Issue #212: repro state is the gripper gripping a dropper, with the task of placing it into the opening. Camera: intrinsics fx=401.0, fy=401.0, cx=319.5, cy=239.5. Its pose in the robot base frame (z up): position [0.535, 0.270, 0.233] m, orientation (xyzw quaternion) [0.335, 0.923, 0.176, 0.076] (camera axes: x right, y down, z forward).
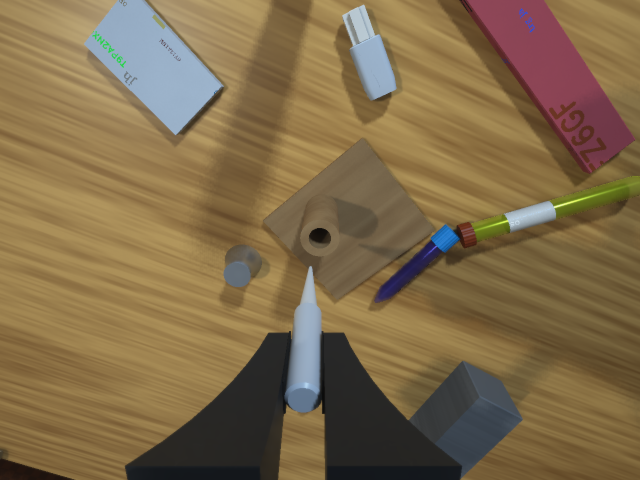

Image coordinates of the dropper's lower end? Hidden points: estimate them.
(310, 267)
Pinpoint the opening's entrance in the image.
(319, 238)
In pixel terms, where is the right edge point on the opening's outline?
(331, 239)
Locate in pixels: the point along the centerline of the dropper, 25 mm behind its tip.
(309, 291)
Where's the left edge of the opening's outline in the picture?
(308, 237)
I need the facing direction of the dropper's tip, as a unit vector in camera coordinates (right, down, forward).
[0.00, -0.35, 0.94]
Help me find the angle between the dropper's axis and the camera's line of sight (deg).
24 degrees
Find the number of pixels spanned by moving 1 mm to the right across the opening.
2.0
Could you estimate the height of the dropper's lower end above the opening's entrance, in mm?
7.7 mm
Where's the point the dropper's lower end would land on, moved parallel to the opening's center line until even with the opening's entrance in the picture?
(311, 261)
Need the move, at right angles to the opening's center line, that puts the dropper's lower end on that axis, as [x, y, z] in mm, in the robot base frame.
[-11.3, -6.6, 0.0]
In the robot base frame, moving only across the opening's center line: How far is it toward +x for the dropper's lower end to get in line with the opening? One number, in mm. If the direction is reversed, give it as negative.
-11.3
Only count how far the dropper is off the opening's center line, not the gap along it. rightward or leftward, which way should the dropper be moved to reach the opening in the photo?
rightward
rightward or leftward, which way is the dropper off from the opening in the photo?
leftward
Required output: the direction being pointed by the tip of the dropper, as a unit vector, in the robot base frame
[0.04, 0.01, -1.00]
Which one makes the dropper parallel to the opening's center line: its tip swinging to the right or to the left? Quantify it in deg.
Right, 1 degree
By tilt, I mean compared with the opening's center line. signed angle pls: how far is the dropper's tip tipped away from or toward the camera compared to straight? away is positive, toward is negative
+2°
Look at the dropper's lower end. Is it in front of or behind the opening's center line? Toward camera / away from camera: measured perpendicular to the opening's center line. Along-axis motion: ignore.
Behind
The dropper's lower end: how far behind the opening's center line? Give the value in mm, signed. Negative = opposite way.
12.7
